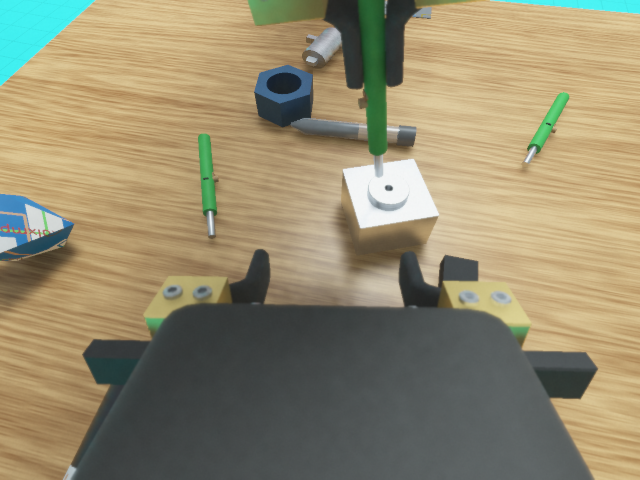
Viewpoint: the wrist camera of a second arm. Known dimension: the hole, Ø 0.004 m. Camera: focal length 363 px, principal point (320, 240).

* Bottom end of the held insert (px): (379, 174)
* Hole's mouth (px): (388, 188)
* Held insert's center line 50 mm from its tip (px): (374, 58)
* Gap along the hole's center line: 10.2 mm
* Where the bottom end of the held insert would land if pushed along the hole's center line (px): (375, 191)
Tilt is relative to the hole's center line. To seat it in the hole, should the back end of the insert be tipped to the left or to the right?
right
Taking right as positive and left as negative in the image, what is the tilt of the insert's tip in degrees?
8°
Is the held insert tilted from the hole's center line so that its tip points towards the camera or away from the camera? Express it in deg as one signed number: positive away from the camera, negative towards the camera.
3
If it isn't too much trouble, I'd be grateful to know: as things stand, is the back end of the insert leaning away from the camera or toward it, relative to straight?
Toward
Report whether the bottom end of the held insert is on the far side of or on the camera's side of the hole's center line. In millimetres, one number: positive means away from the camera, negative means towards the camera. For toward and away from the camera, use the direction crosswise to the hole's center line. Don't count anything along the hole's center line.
-3.0
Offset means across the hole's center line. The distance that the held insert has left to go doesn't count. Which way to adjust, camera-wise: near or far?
Far.
